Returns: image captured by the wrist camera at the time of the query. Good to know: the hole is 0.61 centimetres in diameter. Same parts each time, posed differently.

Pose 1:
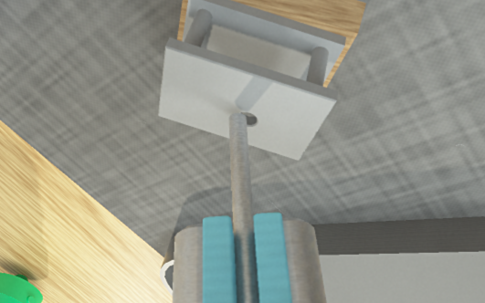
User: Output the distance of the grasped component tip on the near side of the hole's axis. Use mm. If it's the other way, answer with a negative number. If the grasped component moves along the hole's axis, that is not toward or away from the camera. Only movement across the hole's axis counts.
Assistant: 2

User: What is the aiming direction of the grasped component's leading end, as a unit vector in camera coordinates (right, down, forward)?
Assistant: [-0.02, -0.77, 0.63]

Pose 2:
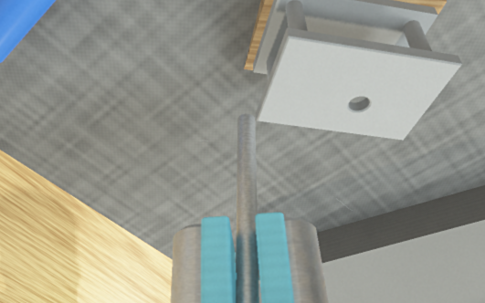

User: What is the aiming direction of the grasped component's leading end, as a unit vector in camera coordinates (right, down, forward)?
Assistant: [0.03, -0.77, 0.64]

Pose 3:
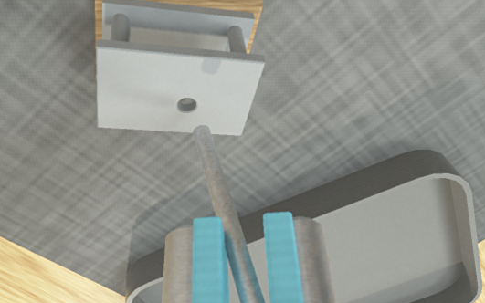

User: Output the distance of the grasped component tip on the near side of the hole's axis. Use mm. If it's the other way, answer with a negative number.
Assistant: 0

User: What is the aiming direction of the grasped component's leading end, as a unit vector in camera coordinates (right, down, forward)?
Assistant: [-0.23, -0.68, 0.69]

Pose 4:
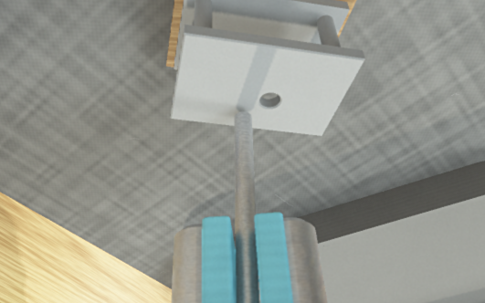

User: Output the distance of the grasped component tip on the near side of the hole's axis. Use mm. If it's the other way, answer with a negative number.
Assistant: -4

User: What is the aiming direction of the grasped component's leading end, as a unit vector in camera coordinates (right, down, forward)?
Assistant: [0.01, -0.78, 0.62]

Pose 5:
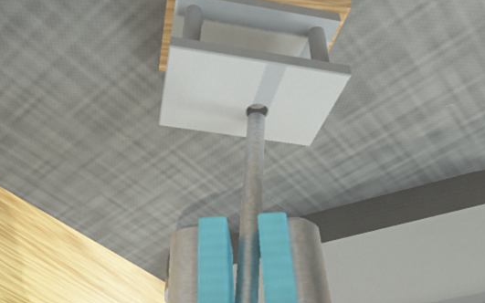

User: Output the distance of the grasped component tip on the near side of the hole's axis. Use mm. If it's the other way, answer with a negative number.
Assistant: -3

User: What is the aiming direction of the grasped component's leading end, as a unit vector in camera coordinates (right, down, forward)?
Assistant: [0.09, -0.77, 0.63]

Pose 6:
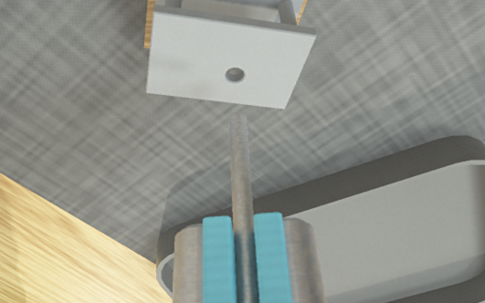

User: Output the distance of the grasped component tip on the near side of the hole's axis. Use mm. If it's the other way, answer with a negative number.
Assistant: 0

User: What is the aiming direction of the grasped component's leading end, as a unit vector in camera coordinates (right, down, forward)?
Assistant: [-0.02, -0.77, 0.63]

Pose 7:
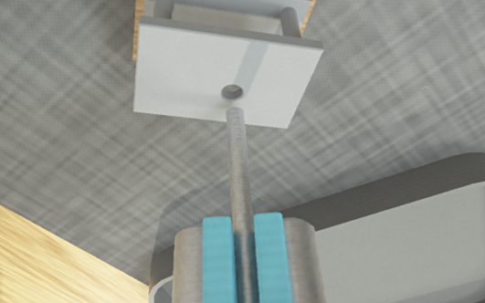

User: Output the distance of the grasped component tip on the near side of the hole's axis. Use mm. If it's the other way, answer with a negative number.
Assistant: -5

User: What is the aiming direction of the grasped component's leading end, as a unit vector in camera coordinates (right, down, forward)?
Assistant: [-0.04, -0.82, 0.57]

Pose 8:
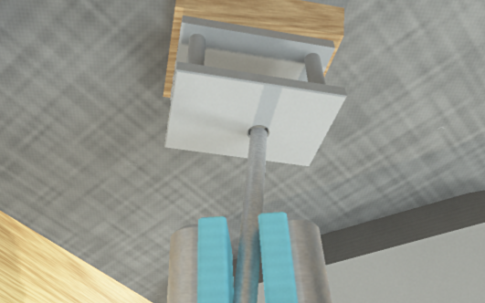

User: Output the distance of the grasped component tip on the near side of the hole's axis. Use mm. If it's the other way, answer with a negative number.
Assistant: 0

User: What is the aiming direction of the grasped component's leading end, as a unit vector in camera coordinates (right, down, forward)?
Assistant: [0.12, -0.65, 0.75]
